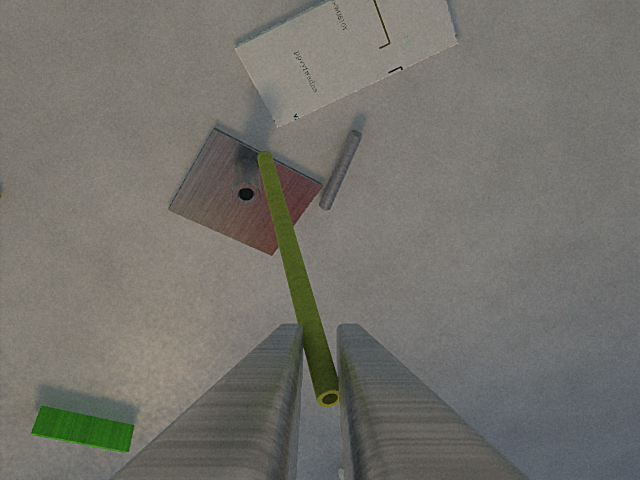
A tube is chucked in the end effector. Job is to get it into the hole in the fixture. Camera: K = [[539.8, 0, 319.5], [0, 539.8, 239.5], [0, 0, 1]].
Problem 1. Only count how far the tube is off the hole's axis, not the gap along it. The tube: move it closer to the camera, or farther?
Farther
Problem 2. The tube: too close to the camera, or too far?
Too close
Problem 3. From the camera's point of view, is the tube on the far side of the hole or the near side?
The near side
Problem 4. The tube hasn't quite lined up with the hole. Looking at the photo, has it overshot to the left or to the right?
It has overshot to the right.
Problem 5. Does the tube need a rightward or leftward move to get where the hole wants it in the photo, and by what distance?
Leftward, 8 mm
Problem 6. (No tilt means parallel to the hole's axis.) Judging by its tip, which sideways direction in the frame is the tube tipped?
Left
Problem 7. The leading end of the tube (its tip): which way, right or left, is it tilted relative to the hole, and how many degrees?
Left, 6°
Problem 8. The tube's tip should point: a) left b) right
b
